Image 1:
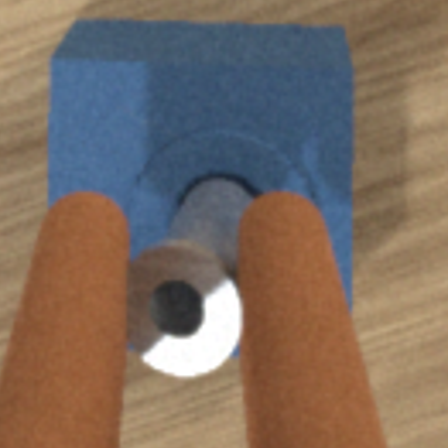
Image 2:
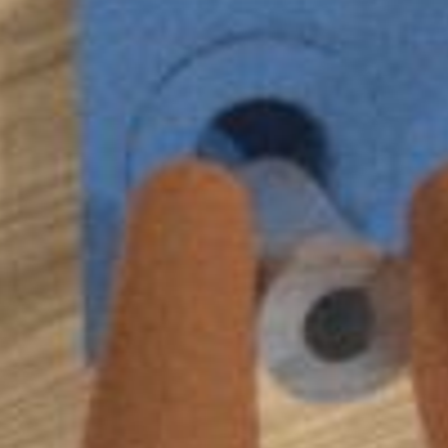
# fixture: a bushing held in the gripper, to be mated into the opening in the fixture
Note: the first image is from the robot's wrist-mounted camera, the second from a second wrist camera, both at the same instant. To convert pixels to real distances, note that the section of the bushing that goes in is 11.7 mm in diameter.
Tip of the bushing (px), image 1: (220, 219)
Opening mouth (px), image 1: (221, 226)
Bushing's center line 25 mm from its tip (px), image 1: (180, 304)
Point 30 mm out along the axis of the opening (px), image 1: (210, 337)
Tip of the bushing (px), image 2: (266, 210)
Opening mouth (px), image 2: (263, 166)
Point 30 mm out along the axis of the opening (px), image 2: (296, 285)
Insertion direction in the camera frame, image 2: [-0.08, -0.19, 0.98]
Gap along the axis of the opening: 4.6 mm
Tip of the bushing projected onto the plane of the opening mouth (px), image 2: (262, 194)
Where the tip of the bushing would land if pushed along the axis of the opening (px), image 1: (222, 205)
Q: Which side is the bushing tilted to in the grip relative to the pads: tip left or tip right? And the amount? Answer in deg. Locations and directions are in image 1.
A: Right, 14 degrees
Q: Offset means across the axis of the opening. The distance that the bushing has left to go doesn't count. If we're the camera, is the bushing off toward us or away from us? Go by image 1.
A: toward us
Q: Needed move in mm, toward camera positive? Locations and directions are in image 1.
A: -3.3 mm
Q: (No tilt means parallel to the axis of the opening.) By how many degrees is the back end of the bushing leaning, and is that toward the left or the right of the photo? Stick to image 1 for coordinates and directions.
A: 9°, toward the left.
